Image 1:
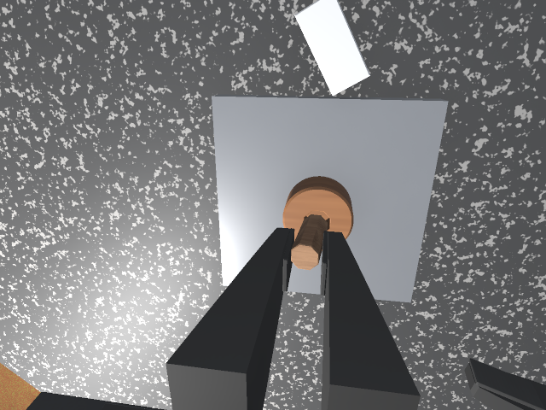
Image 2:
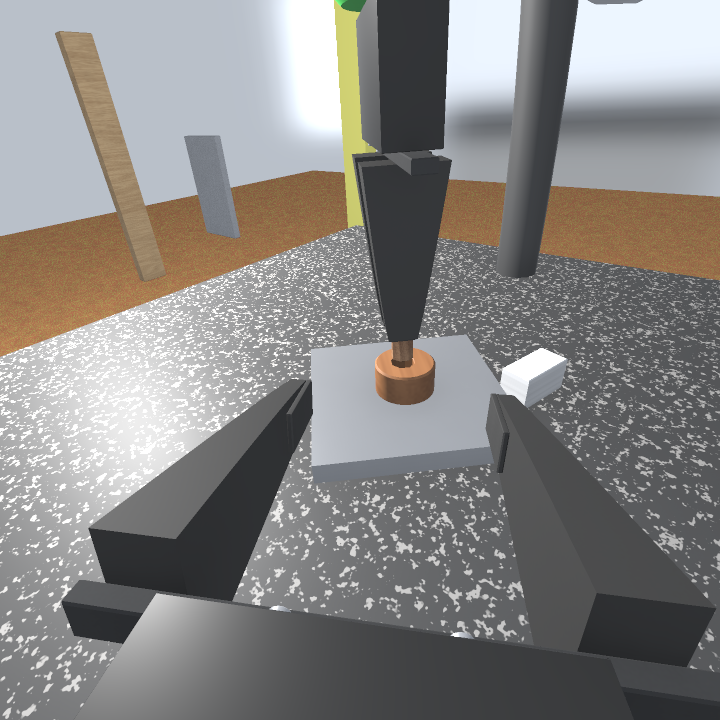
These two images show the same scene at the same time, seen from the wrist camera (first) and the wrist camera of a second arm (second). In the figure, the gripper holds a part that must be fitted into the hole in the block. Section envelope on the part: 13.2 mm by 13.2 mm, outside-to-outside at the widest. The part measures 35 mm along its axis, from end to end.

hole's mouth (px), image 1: [317, 223]
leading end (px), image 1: [315, 225]
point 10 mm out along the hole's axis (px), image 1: [316, 230]
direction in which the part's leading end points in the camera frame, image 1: [0.24, -0.37, 0.90]
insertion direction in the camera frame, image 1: [0.14, -0.37, 0.92]
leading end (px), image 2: [402, 357]
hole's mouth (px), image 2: [402, 361]
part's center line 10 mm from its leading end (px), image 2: [402, 343]
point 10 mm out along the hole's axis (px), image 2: [402, 348]
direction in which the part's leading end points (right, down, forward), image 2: [0.07, 0.90, 0.44]
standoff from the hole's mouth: 3 mm
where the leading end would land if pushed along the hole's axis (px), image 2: [402, 360]
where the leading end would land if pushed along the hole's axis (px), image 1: [315, 223]
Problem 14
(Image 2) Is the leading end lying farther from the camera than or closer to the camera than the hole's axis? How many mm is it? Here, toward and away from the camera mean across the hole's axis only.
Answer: 1 mm farther
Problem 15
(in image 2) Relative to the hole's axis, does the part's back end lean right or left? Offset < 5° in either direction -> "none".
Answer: none
